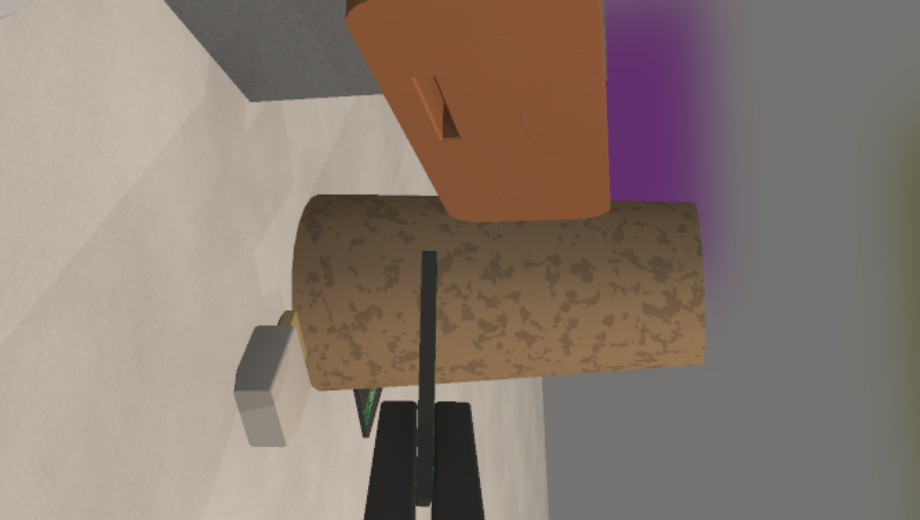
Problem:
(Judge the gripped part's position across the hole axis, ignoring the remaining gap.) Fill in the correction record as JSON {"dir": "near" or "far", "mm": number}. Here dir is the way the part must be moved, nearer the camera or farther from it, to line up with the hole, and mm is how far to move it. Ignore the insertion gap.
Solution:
{"dir": "far", "mm": 7.9}
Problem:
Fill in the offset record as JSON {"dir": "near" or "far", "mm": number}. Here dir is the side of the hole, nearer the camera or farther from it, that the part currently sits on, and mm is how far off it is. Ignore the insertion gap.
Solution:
{"dir": "near", "mm": 7.9}
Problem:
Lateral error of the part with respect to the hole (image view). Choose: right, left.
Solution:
Left
